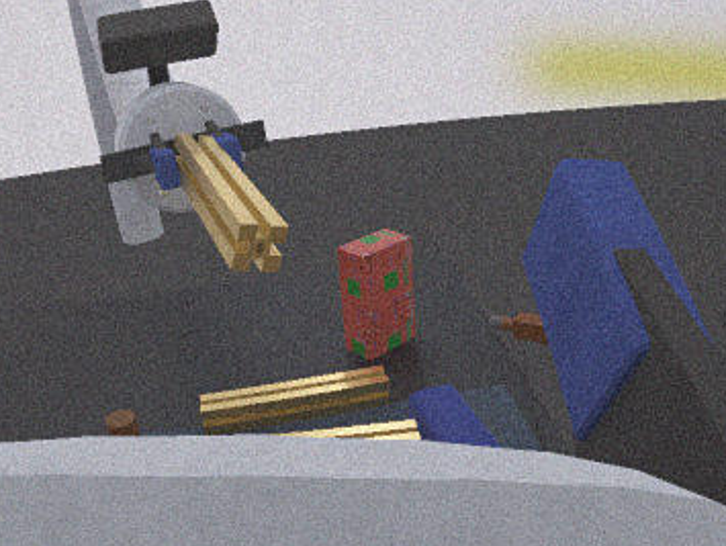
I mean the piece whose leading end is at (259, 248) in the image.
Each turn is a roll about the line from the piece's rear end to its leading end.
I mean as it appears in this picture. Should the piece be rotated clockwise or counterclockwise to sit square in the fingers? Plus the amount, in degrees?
19 deg counterclockwise
